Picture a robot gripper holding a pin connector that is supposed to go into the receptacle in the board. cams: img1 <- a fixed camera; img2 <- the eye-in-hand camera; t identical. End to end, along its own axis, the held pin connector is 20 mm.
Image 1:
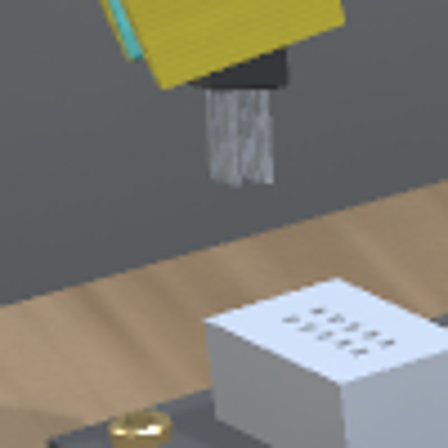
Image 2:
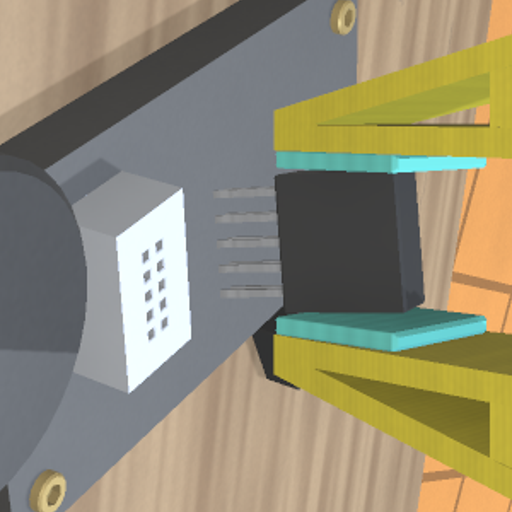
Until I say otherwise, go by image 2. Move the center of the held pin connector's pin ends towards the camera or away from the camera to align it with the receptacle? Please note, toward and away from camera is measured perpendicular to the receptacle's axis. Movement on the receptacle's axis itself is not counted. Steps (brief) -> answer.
Image 2: tip at (223, 242), receptacle at (155, 290)
Image 1: tip at (241, 181), receptacle at (338, 330)
Let g be the gap along the axis, d the offset away from image 2's camera, and s the offset downward in image 2
s ≈ -7.1 mm
In image 2 it looks 5.1 mm out along the axis: 0.86 g + 0.51 d + 0.01 s = 5.1
In image 1 it looks -6.3 mm across the axis (right is positive): 0.99 d - 0.12 s = -6.3
Solving: g = 10.3 mm, d = -7.2 mm
=> away
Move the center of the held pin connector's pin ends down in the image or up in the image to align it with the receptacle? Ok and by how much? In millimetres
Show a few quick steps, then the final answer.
Tip at (223, 242), receptacle at (155, 290)
Gap along the axis ≈ 10.4 mm
Pushed straight in, it lands at (142, 218)
Its miss has a component of 65.1 px up in the image
Scale that way ≈ 9.22 px/mm
Offset = 65.1 / 9.22 = 7.1 mm
=> 7.1 mm down
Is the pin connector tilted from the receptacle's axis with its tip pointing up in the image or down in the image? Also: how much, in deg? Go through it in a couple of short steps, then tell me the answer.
Tip at (223, 242)
20 mm back along its center line: (409, 237)
If it were straight, that would be at (399, 295)
The difference has a component of 58.4 px up in the image
At about 10.4 px/mm, that's 58.4 / 10.4 = 5.6 mm
Its back end leans asin(5.6 / 20) = 16° that way, so its tip points down in the image
=> 16 deg down
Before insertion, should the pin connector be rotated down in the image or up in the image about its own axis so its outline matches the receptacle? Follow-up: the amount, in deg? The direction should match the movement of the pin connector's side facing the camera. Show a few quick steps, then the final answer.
Across its tip, its midline runs from (219, 189) to (227, 295)
Matched to the receptacle, that would run from (211, 194) to (235, 288)
So it's rolled about 21° up in the image
=> 21 deg down
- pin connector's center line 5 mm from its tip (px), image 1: (238, 117)
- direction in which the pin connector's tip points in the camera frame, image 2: [-0.88, 0.07, 0.46]
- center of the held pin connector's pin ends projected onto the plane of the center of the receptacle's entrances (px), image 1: (255, 303)
